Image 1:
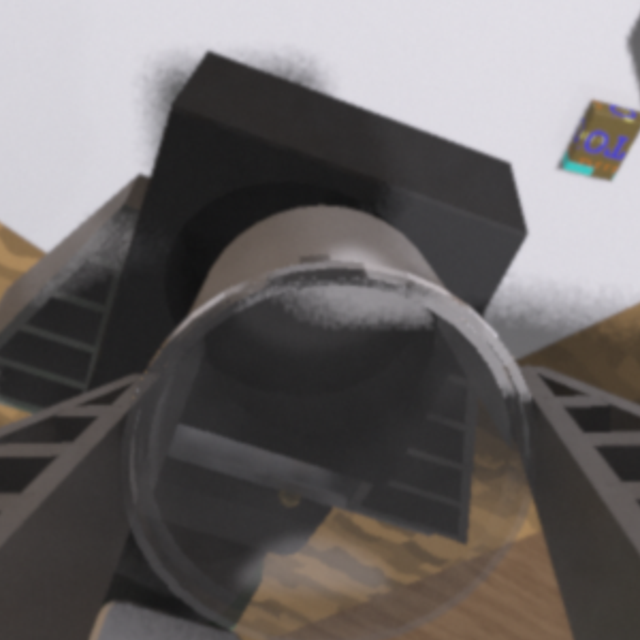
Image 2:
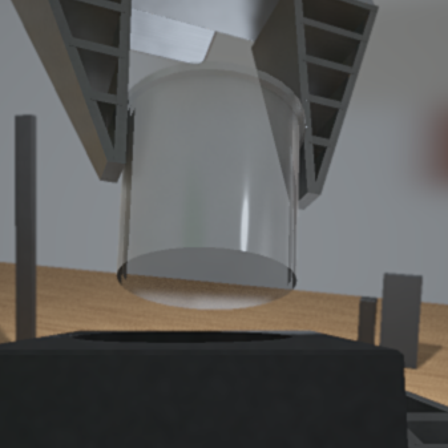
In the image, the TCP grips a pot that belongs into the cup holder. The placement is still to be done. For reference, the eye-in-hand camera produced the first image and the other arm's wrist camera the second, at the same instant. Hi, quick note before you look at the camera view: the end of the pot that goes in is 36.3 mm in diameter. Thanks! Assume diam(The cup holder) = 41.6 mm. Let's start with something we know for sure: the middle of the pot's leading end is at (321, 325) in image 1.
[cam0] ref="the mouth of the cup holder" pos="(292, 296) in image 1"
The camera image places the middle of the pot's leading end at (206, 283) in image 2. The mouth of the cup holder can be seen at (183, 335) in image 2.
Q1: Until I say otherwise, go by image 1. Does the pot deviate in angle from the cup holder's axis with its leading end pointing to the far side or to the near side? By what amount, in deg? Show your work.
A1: If it were straight, the pot would be seen about 38° from end-on
It's seen about 22° from end-on
Its tail end leans 38 - 22 = 16° to the near side, so its leading end points to the far side
So: 16 deg to the far side
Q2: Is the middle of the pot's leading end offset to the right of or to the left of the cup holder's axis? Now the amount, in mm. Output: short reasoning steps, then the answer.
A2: Leading end at (321, 325), cup holder at (292, 296)
Gap along the axis ≈ 10.3 mm
Pushed straight in, it lands at (327, 284)
Its miss has a component of 32.2 px right
Scale that way ≈ 6.26 px/mm
Offset = 32.2 / 6.26 = 5.1 mm
So: 5.1 mm right
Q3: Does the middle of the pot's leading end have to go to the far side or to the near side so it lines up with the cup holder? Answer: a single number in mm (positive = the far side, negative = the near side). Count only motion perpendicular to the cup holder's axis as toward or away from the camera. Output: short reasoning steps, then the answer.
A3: Image 1: leading end at (321, 325), cup holder at (292, 296)
Image 2: leading end at (206, 283), cup holder at (183, 335)
Let g be the gap along the axis, d the offset away from image 1's camera, and s the offset to the right in image 1
s ≈ 5.1 mm
In image 1 it looks 3.3 mm out along the axis: 0.59 g + 0.8 d - 0.03 s = 3.3
In image 2 it looks 10.5 mm out along the axis: 1.0 g - 0.05 d + 0.01 s = 10.5
Solving: g = 10.3 mm, d = -3.3 mm
So: 3.3
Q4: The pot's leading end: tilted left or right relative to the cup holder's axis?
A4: Left
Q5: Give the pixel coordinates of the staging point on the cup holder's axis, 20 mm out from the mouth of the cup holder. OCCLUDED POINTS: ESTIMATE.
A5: (274, 380)
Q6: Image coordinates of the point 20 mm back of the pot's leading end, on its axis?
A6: (326, 387)
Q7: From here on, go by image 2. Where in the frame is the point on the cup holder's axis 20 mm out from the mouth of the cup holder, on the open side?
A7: (184, 233)
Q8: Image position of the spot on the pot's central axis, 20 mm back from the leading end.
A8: (209, 197)
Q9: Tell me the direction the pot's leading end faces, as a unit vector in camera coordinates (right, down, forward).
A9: [-0.03, 0.91, -0.40]
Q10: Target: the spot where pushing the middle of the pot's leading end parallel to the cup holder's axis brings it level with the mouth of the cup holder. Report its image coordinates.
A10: (206, 334)
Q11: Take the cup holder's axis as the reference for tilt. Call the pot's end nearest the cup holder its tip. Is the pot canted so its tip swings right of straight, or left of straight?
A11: Left
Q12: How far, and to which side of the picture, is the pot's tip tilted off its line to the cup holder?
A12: 2° to the left
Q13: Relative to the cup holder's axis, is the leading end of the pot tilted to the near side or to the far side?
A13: Near side
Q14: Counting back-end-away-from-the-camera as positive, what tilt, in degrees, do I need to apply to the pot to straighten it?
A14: -17 degrees
